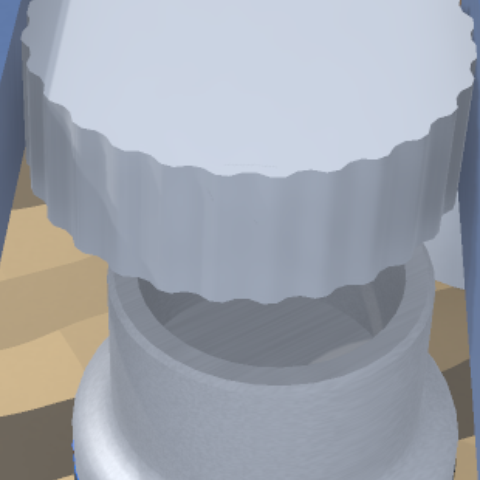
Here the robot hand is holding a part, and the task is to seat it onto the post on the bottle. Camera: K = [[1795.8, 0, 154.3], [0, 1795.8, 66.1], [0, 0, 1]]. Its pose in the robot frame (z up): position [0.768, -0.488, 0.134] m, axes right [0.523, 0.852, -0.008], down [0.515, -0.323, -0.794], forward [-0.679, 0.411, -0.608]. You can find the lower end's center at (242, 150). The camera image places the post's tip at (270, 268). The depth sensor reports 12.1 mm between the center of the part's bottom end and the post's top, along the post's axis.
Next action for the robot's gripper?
Move the part 2.4 mm right. Then guide it straight on.

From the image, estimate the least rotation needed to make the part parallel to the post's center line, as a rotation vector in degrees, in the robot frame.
[1, 0, 0]

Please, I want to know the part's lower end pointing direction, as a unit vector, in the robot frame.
[-0.01, -0.02, -1.00]

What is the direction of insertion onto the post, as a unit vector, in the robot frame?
[0.00, 0.00, -1.00]

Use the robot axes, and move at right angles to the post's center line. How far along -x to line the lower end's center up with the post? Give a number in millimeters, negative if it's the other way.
-1.1

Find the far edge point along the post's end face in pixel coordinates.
(273, 165)

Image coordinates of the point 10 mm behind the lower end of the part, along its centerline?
(248, 41)

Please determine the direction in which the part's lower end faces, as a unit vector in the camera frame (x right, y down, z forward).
[-0.01, 0.80, 0.60]

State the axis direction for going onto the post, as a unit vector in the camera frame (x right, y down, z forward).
[0.01, 0.79, 0.61]

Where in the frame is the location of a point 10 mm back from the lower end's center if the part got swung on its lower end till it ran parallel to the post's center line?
(245, 42)

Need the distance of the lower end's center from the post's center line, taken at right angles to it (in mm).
2.5
